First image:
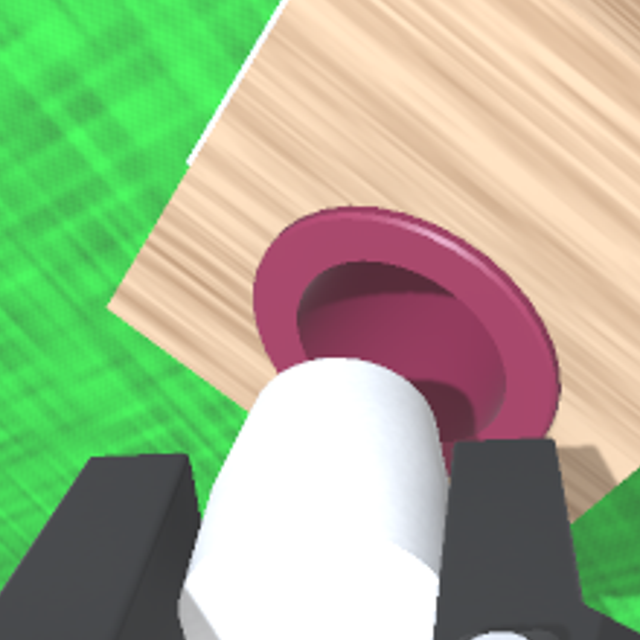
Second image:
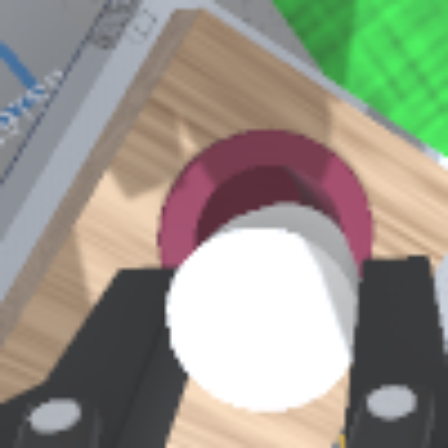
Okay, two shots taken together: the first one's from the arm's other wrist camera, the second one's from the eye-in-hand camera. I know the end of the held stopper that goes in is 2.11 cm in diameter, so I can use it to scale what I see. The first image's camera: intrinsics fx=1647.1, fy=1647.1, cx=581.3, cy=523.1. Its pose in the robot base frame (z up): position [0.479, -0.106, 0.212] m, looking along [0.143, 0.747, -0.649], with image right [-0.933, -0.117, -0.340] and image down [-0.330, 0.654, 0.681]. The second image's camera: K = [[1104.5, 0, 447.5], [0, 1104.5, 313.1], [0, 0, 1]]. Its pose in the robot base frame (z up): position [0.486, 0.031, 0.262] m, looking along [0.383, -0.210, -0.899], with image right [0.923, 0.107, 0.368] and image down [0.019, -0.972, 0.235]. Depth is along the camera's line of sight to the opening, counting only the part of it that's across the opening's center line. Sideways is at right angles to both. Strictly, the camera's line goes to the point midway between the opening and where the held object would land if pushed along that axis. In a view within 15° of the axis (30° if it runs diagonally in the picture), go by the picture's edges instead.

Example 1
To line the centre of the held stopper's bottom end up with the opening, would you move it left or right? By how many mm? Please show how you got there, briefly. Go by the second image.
Leading end at (290, 264), opening at (270, 240)
Gap along the axis ≈ 12.7 mm
Pushed straight in, it lands at (269, 247)
Its miss has a component of 1.3 px left
Scale that way ≈ 6.72 px/mm
Offset = 1.3 / 6.72 = 0.2 mm
Answer: Right, 0.2 mm
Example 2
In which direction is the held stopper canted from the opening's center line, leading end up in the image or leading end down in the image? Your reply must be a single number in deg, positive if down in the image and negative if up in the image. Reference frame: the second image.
-4
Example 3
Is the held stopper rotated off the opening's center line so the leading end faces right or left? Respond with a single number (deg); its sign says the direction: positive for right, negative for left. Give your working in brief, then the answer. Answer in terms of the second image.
Leading end at (290, 264)
20 mm back along its center line: (268, 309)
If it were straight, that would be at (330, 296)
The difference has a component of 58.9 px left
At about 8.16 px/mm, that's 58.9 / 8.16 = 7.2 mm
Its back end leans asin(7.2 / 20) = 21° that way, so its leading end points right
Answer: 21
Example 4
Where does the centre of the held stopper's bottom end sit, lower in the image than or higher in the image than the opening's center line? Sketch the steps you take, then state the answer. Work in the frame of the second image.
Leading end at (290, 264), opening at (270, 240)
Gap along the axis ≈ 12.7 mm
Pushed straight in, it lands at (269, 247)
Its miss has a component of 7.4 px down in the image
Scale that way ≈ 6.68 px/mm
Offset = 7.4 / 6.68 = 1.1 mm
Answer: Lower
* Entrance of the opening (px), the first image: (400, 355)
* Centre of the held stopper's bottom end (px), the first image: (344, 432)
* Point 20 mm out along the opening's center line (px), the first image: (307, 493)
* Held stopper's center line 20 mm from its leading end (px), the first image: (324, 587)
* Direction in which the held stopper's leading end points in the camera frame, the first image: [-0.02, -0.68, 0.73]
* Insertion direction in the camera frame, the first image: [0.34, -0.68, 0.65]
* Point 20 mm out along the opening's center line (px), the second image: (304, 266)
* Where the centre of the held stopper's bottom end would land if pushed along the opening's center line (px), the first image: (401, 347)
